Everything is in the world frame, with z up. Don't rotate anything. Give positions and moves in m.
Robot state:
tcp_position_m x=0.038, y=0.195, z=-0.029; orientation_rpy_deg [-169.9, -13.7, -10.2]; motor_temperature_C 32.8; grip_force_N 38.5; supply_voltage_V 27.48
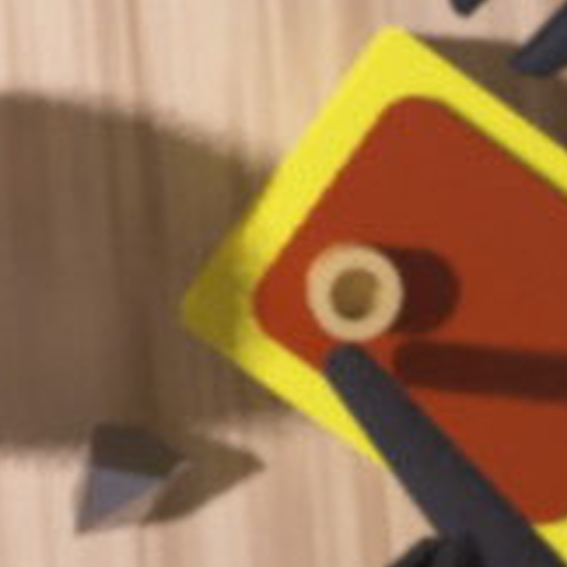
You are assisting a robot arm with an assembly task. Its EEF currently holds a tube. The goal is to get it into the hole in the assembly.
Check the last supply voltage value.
27.48 V

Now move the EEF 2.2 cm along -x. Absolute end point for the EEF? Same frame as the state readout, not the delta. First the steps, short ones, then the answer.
Now at x=0.038, y=0.195, z=-0.029
Move by x=-0.022, y=0.000, z=0.000
x: 0.038 - 0.022 = 0.016
y: 0.195 + 0.000 = 0.195
z: -0.029 + 0.000 = -0.029
Answer: x=0.016, y=0.195, z=-0.029
